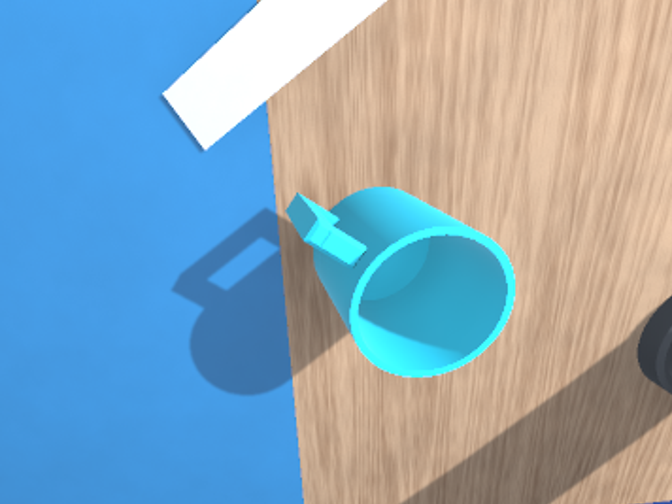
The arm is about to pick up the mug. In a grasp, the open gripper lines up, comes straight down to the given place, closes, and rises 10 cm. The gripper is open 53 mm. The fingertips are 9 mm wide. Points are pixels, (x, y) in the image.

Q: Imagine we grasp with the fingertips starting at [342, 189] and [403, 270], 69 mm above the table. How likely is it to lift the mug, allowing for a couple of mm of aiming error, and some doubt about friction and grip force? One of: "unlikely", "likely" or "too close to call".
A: likely
